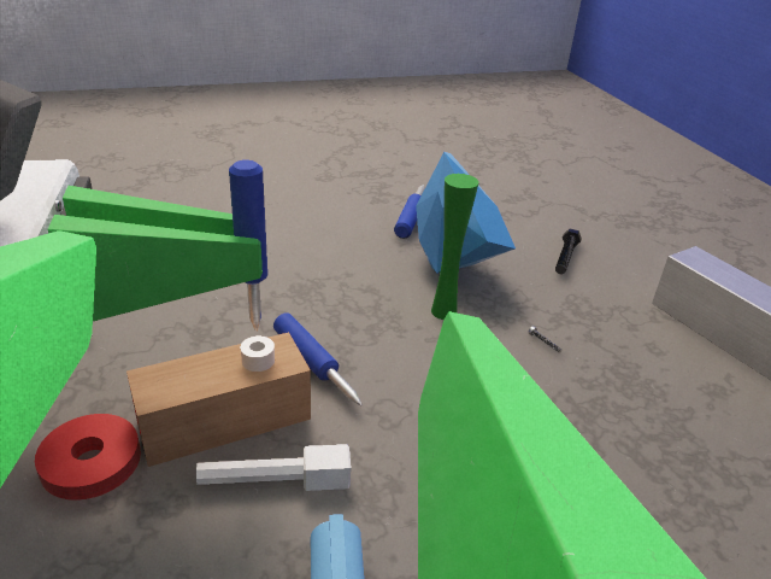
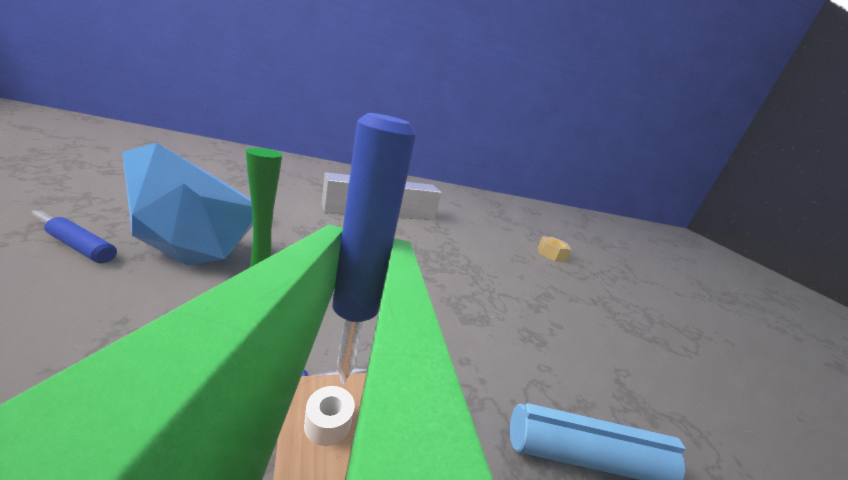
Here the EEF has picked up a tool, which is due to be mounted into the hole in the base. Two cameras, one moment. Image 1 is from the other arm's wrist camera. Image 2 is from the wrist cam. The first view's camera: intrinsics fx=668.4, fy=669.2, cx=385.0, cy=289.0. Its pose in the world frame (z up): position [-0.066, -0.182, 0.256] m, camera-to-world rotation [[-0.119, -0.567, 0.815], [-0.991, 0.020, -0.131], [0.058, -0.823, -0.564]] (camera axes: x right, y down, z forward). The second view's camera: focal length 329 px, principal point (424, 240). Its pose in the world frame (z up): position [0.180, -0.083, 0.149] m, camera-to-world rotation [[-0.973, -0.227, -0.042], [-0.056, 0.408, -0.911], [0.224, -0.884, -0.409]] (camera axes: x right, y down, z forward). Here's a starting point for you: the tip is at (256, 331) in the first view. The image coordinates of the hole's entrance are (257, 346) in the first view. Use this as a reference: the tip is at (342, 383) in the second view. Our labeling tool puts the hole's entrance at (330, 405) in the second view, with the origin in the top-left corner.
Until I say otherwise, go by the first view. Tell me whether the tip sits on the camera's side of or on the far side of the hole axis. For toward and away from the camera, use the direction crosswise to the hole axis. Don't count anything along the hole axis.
Camera's side
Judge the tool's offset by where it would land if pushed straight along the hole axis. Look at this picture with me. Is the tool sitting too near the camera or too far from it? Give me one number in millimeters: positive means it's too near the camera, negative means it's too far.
+2.7 mm
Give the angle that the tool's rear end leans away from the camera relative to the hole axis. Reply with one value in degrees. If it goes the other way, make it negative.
0.0
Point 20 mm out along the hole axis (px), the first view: (255, 313)
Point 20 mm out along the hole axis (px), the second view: (337, 363)
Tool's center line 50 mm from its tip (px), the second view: (365, 254)
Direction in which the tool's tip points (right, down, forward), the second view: [-0.22, 0.88, 0.41]
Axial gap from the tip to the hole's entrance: 0.0115 m
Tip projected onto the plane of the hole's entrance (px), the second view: (338, 406)
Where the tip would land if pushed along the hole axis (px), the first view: (257, 349)
